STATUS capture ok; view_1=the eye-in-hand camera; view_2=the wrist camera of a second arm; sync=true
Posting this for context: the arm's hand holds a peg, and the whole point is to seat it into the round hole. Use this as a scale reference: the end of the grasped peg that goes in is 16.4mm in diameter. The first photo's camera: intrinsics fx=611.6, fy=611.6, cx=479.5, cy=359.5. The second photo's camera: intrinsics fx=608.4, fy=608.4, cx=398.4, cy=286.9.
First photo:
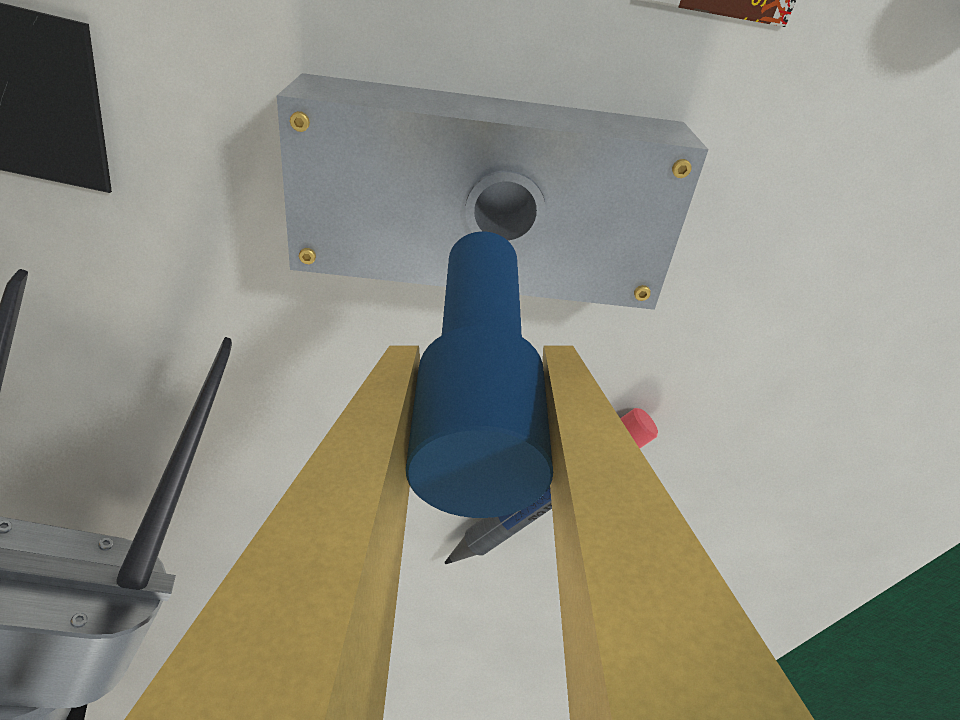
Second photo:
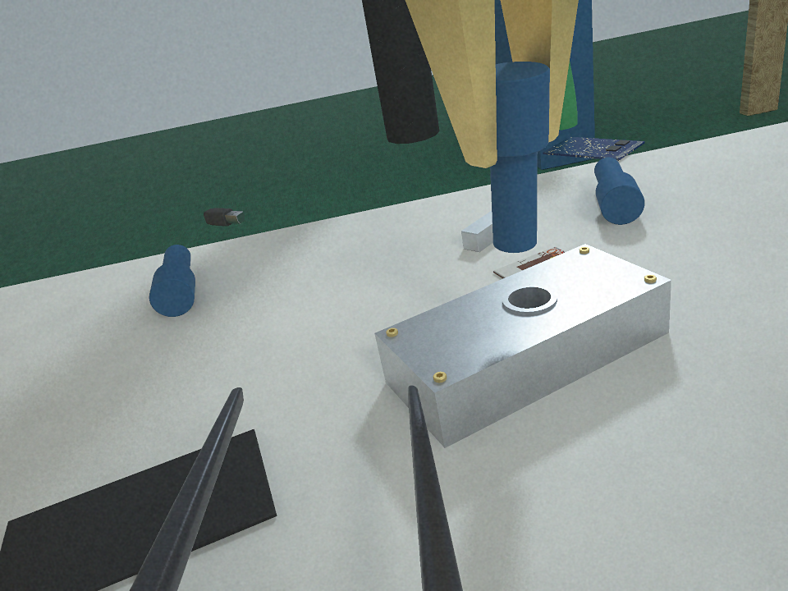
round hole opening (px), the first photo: [505, 211]
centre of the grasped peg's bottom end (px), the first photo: [482, 261]
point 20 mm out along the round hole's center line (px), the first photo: [506, 244]
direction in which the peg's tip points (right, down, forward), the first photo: [0.01, -0.67, 0.74]
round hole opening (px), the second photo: [529, 297]
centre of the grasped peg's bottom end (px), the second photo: [514, 242]
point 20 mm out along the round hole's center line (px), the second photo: [525, 253]
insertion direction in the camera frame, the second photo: [0.17, 0.87, 0.47]
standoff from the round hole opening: 27.4 mm
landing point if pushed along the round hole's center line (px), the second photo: [520, 304]
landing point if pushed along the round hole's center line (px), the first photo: [484, 215]

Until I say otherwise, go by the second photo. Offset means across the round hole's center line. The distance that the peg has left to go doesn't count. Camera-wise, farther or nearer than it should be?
Nearer

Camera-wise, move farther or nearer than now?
Farther

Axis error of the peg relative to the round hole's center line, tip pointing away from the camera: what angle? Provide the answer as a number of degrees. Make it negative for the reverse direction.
+4

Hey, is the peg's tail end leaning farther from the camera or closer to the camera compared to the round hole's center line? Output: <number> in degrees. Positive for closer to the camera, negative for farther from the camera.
+4

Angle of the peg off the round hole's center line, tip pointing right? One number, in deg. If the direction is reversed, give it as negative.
-4

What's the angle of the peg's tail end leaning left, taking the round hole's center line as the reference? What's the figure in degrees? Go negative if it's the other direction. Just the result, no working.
-4

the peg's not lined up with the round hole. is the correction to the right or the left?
to the right

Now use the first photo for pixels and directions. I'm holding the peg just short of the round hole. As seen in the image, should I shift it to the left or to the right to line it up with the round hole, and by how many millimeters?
To the right, 5.9 mm

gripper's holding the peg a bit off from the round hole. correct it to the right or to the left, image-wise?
to the right
